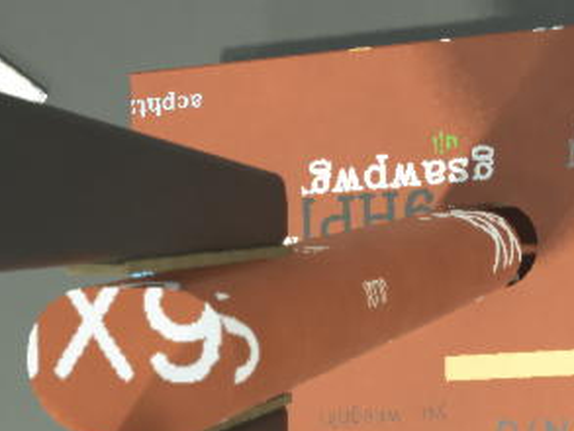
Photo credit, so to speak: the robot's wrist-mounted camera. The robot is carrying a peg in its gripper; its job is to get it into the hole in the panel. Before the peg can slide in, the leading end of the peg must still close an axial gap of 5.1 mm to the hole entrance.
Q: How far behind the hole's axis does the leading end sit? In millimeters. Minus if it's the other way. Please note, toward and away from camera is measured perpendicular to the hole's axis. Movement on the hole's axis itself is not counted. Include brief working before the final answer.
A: Leading end at (461, 252), hole at (477, 246)
Gap along the axis ≈ 5.1 mm
Pushed straight in, it lands at (475, 254)
Its miss has a component of 1.1 px away from the viewer
Scale that way ≈ 7.52 px/mm
Offset = 1.1 / 7.52 = 0.1 mm
Answer: 0.1
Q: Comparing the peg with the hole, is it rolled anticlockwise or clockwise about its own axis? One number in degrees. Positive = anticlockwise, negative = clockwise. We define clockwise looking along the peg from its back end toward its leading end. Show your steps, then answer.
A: Across its leading end, its midline runs from (460, 210) to (461, 293)
Matched to the hole, that would run from (457, 210) to (464, 293)
So it's rolled about 4° clockwise
Answer: -4
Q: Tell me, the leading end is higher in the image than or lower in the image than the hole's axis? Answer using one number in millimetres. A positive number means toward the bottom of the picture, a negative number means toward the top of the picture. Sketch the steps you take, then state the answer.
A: Leading end at (461, 252), hole at (477, 246)
Gap along the axis ≈ 5.1 mm
Pushed straight in, it lands at (475, 254)
Its miss has a component of 7.7 px toward the bottom of the picture
Scale that way ≈ 7.96 px/mm
Offset = 7.7 / 7.96 = 1.0 mm
Answer: 1.0
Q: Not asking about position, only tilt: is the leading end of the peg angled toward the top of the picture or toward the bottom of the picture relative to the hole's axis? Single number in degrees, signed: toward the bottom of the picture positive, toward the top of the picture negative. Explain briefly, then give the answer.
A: Leading end at (461, 252)
50 mm back along its center line: (292, 308)
If it were straight, that would be at (263, 223)
The difference has a component of 79.9 px toward the bottom of the picture
At about 11.66 px/mm, that's 79.9 / 11.66 = 6.9 mm
Its back end leans asin(6.9 / 50) = 8° that way, so its leading end points toward the top of the picture
Answer: -8
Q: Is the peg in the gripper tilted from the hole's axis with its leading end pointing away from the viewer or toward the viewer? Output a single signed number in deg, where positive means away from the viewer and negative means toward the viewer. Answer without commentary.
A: 4
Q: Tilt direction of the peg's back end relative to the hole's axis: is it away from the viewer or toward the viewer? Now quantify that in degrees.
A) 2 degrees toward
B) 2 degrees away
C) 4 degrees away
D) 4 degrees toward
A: D
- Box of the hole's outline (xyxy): [418, 202, 537, 291]
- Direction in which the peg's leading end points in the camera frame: [0.18, -0.05, 0.98]
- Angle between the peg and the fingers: 4 degrees
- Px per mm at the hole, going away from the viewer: 7.5
